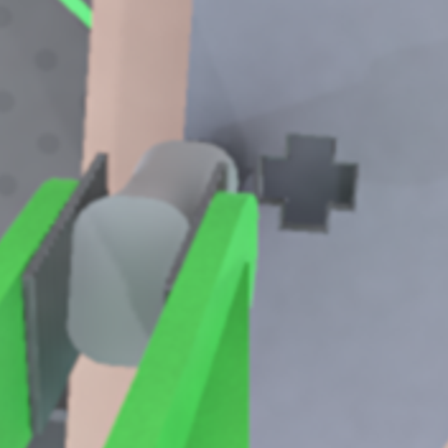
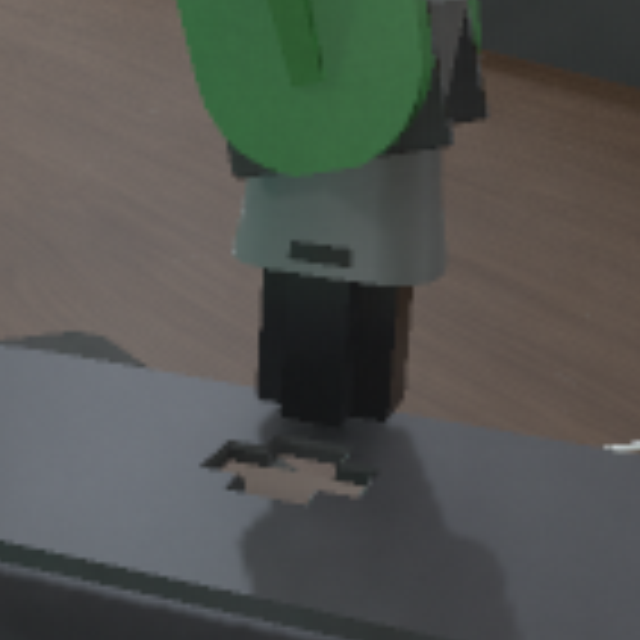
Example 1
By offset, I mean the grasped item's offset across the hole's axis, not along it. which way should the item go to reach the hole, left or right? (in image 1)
right

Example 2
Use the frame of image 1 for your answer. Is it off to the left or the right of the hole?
left

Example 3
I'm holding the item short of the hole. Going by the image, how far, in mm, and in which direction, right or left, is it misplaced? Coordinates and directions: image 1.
14.5 mm, left

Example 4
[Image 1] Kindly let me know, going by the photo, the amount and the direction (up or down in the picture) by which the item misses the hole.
Up, 0.7 mm
